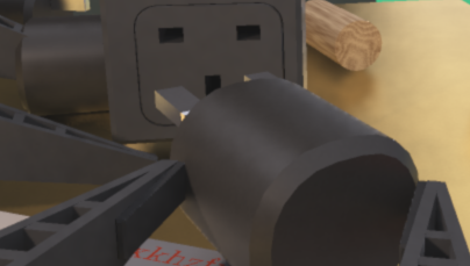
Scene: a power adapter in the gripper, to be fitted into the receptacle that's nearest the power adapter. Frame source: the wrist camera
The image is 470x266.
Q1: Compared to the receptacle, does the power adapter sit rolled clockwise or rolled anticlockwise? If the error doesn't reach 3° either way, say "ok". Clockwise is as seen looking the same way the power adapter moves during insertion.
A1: ok

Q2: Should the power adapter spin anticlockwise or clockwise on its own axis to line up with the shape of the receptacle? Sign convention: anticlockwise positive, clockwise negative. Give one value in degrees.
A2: 1

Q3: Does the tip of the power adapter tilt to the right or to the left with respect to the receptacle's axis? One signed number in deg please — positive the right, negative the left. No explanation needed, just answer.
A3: -26

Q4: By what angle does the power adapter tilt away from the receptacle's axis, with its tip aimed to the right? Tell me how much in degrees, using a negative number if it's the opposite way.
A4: -26

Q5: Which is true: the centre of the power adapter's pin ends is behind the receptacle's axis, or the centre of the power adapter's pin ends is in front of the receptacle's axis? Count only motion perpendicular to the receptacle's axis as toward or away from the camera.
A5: Behind

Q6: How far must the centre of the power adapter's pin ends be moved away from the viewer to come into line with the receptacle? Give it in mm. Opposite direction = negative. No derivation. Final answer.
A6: -2.0
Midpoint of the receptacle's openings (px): (211, 65)
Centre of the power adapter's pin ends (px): (214, 124)
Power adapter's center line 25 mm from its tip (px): (259, 160)
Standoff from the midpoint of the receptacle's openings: 42.4 mm
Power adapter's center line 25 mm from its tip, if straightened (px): (206, 166)
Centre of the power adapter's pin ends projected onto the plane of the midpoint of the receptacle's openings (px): (223, 73)
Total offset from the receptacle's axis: 4.4 mm
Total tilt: 26°
